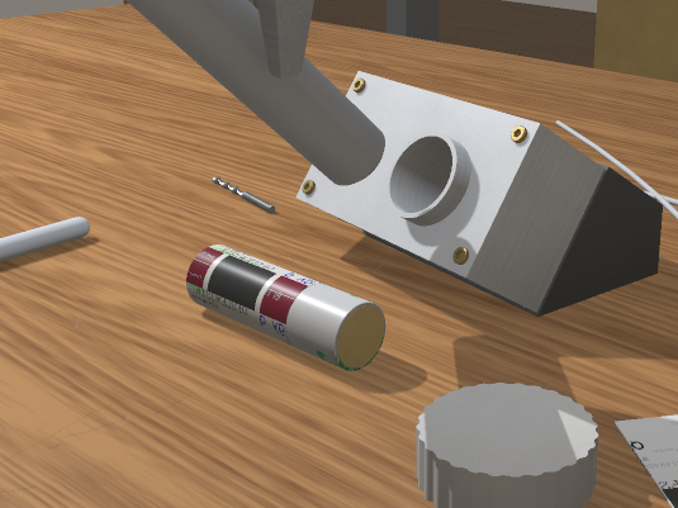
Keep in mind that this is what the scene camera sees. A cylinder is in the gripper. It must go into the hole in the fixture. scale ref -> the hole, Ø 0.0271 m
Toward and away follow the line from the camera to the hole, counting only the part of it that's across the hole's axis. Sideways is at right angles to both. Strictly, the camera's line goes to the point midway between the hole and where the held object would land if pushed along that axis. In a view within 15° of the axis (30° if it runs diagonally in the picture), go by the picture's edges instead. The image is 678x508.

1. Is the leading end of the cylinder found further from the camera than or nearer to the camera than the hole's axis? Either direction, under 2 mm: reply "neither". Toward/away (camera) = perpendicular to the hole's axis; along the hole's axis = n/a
Further

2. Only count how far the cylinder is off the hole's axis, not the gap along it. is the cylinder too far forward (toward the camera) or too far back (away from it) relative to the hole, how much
too far back, 4.9 mm

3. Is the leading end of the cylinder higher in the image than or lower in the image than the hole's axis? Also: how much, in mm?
5.3 mm lower

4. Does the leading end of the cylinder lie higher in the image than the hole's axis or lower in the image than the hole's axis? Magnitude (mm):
5.3 mm lower

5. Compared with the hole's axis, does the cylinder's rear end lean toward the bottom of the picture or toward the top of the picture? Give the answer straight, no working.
Up

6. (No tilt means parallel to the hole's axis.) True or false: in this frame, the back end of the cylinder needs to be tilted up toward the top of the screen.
False
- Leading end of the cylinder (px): (360, 159)
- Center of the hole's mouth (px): (420, 174)
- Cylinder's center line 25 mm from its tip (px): (311, 113)
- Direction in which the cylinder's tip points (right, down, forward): [0.52, 0.52, 0.67]
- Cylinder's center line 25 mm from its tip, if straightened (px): (301, 127)
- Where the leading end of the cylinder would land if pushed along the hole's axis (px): (403, 183)
